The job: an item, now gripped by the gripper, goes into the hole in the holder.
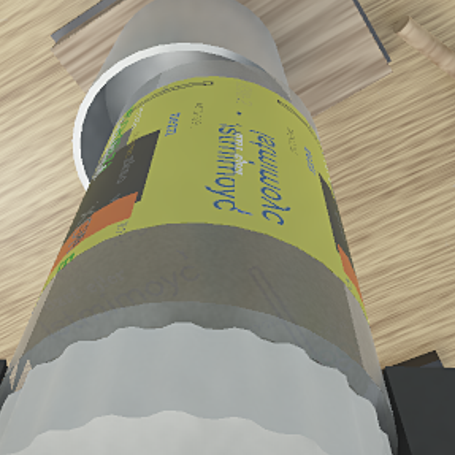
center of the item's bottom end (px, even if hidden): (216, 153)
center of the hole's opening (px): (188, 152)
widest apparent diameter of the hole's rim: 215 px
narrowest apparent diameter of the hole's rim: 189 px
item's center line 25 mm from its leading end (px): (212, 203)
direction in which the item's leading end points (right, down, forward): [0.03, -0.40, 0.92]
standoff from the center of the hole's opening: 2.6 mm
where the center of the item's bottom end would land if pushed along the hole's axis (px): (216, 149)
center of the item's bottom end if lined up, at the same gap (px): (187, 157)

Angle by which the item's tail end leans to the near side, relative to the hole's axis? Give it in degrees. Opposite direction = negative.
-1

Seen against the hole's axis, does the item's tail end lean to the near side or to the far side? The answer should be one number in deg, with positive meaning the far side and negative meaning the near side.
1

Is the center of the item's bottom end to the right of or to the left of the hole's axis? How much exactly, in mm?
8.2 mm right

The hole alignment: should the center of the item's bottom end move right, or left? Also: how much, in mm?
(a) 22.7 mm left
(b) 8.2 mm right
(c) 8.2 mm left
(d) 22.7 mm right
c

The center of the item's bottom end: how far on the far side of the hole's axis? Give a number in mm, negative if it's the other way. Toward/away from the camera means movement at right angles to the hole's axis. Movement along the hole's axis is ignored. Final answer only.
-1.6

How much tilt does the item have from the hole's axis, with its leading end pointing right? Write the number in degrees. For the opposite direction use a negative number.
2

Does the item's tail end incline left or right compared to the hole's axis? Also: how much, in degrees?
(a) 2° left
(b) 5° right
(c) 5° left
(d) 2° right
a
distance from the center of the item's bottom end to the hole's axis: 8.4 mm
